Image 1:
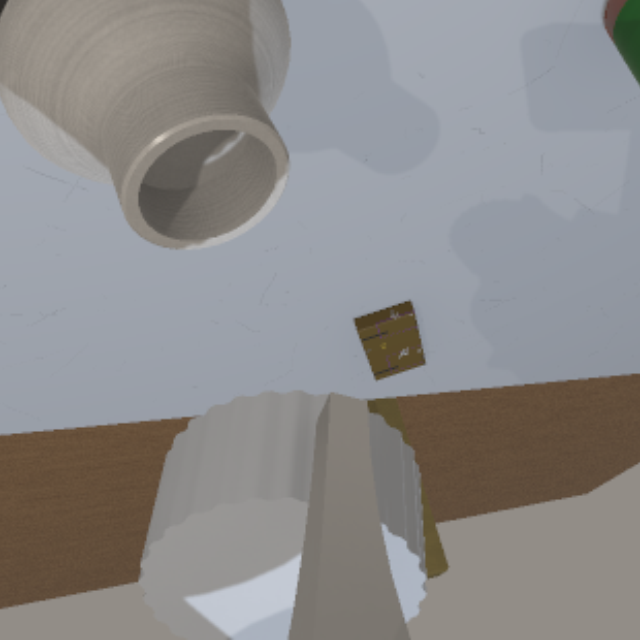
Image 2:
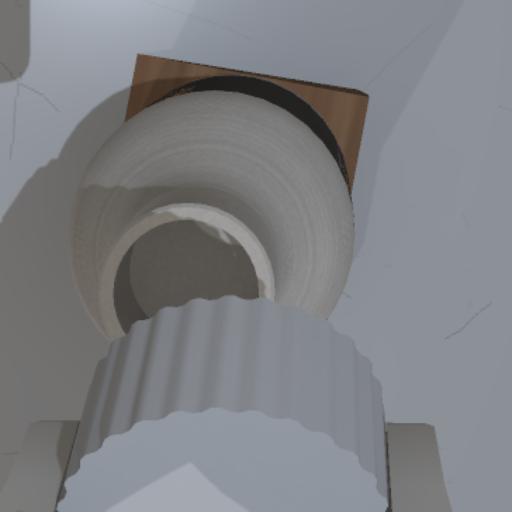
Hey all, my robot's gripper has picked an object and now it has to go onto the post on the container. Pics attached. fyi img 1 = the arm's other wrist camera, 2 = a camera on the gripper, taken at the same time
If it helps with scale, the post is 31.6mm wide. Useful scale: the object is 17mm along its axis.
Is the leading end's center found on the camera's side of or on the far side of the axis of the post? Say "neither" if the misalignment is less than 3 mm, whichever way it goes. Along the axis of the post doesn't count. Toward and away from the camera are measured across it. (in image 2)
camera's side

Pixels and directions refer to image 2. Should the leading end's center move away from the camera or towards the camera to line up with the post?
away

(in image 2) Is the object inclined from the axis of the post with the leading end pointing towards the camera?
yes
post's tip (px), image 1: x=209, y=187
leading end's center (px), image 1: x=292, y=479
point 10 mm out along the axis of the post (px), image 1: x=226, y=223
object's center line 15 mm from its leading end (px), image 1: x=284, y=575
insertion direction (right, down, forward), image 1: [-0.42, -0.59, 0.69]
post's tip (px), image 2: x=186, y=292
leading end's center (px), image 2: x=236, y=410
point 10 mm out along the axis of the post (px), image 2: x=178, y=310
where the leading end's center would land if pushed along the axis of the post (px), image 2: x=260, y=291
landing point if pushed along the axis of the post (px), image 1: x=194, y=242

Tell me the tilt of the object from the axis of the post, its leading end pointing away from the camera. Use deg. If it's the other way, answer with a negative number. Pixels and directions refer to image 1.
14.0

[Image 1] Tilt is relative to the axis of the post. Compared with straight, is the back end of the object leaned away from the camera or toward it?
Toward the camera
